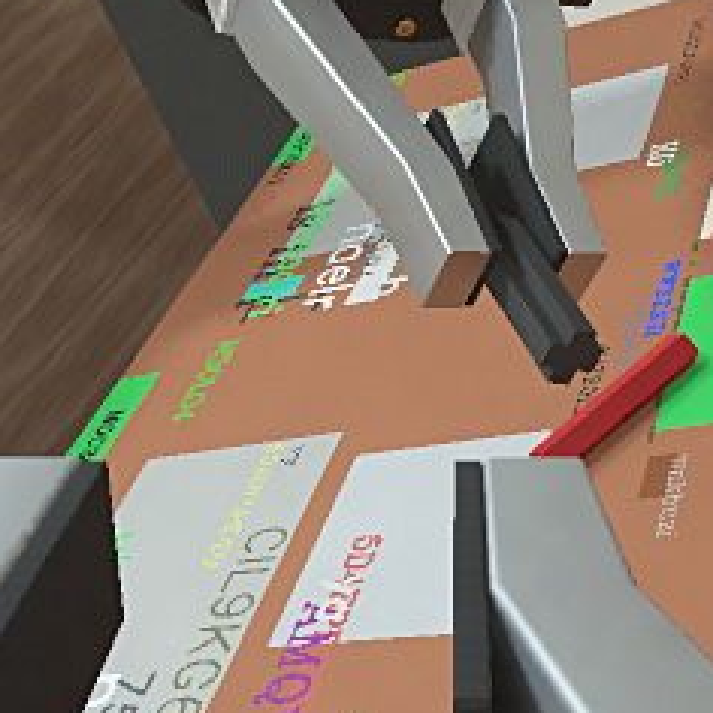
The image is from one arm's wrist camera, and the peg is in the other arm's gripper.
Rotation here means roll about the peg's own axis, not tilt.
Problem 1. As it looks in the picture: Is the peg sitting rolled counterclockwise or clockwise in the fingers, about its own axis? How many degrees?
8.9 deg clockwise
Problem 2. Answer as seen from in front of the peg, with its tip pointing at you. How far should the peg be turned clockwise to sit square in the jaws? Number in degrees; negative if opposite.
-8.9
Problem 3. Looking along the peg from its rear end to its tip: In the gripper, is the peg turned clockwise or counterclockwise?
Counterclockwise
